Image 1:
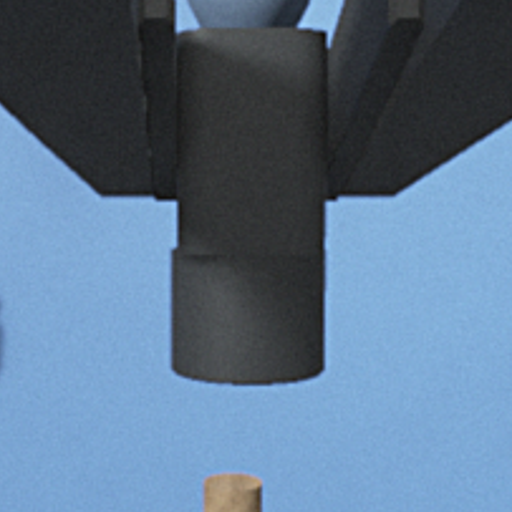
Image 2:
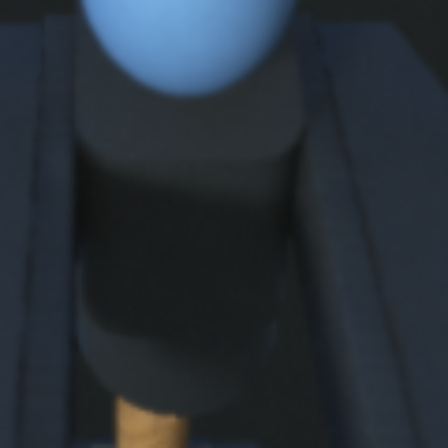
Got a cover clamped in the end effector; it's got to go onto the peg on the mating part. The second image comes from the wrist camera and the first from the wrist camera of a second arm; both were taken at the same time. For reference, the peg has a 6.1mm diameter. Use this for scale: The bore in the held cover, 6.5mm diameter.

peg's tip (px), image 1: (232, 481)
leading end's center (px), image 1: (247, 370)
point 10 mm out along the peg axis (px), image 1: (233, 386)
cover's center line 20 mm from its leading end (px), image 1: (248, 174)
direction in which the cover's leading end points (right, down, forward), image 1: [0.00, 1.00, 0.08]
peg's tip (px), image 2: (154, 386)
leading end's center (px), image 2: (174, 311)
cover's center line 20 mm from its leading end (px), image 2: (180, 161)
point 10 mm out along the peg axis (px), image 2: (155, 323)
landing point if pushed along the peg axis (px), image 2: (171, 385)
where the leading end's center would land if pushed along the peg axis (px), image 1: (246, 481)
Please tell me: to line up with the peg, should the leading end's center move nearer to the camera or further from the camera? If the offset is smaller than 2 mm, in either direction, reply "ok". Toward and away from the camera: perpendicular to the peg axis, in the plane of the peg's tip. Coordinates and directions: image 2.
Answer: ok
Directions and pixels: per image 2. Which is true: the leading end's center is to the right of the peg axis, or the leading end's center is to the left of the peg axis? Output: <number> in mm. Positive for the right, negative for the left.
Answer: 1.4
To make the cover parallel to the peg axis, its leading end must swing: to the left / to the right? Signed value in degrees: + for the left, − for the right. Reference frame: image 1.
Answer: 0
